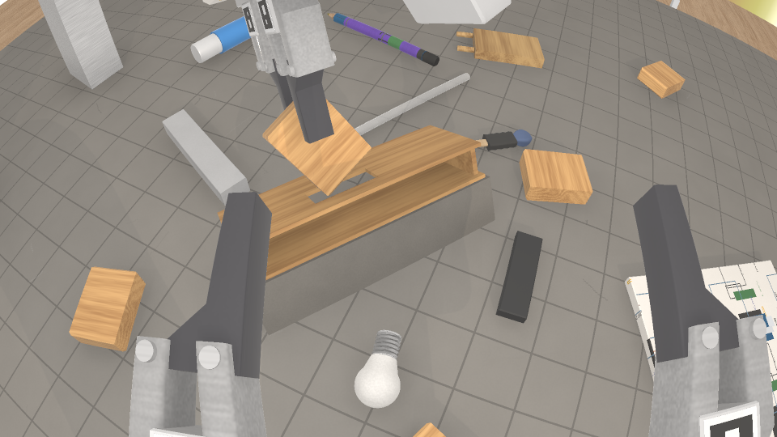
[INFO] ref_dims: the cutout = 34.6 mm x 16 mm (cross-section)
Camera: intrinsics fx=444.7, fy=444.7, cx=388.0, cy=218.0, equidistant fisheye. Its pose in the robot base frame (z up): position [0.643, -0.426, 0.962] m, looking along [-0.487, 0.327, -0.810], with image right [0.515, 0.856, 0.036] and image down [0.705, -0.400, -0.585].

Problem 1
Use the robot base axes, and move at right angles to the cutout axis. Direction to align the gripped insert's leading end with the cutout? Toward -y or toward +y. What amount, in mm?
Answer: 4.2 mm -y
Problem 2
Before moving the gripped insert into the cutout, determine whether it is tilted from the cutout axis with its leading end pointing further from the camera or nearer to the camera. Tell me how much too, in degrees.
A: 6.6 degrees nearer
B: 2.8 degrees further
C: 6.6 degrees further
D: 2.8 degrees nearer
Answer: C
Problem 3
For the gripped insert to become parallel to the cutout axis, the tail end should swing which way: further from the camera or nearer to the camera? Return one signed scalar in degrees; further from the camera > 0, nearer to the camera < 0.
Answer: 6.6
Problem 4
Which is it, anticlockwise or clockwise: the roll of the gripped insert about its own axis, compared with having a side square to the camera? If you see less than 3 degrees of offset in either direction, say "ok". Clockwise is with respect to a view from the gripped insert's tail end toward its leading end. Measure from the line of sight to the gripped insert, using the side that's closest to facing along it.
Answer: Anticlockwise
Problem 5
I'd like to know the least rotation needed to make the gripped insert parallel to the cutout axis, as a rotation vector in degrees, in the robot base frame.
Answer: [-24, 2, -13]
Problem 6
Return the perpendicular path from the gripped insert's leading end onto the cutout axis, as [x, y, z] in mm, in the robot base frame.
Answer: [-0.9, -4.2, -0.5]
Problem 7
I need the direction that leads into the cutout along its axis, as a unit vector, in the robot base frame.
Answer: [0.46, 0.00, -0.89]
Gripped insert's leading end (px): [346, 170]
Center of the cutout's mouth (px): [341, 185]
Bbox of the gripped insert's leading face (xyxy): [322, 146, 370, 195]
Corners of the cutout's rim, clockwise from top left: [304, 193], [364, 168], [378, 176], [315, 204]
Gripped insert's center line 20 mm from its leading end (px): [319, 143]
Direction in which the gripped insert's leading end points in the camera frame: [0.59, 0.58, 0.56]
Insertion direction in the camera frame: [0.21, 0.85, 0.49]
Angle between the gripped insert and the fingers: 27.3 degrees
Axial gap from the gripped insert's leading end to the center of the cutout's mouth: 7.0 mm
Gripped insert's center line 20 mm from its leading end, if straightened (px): [335, 132]
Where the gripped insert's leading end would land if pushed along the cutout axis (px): [349, 182]
